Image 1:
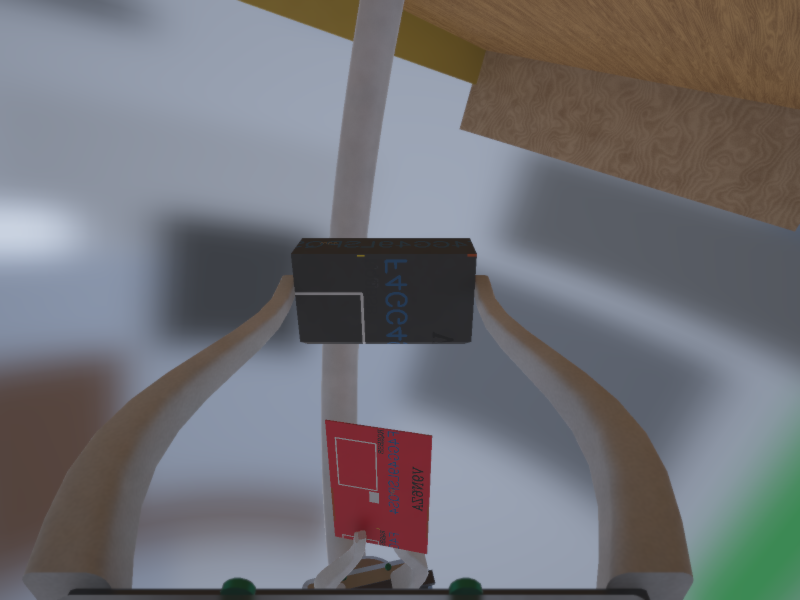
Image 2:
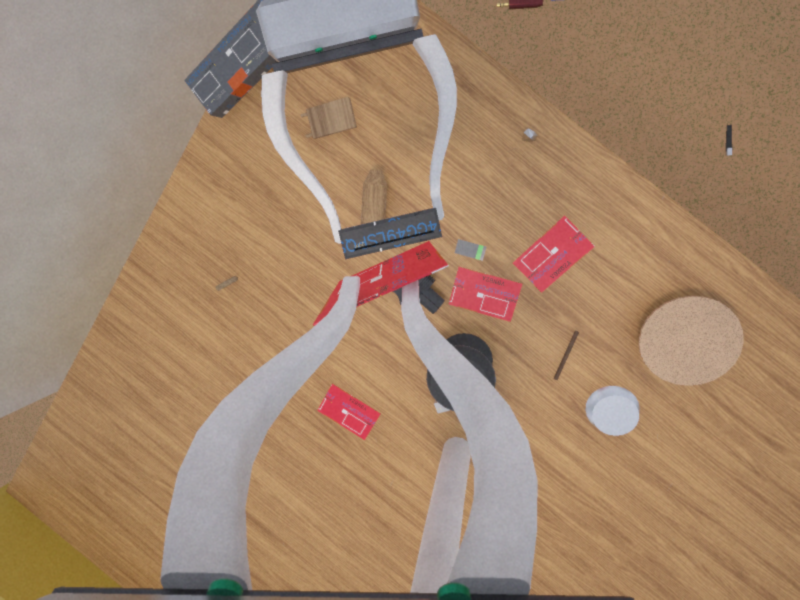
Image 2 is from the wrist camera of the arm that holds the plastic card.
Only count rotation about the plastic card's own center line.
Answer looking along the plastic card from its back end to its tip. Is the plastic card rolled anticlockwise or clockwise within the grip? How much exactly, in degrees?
26 degrees anticlockwise

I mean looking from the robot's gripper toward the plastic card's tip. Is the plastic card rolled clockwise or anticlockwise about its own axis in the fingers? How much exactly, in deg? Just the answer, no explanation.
26 degrees anticlockwise

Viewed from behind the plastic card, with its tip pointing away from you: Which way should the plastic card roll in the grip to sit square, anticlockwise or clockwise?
clockwise
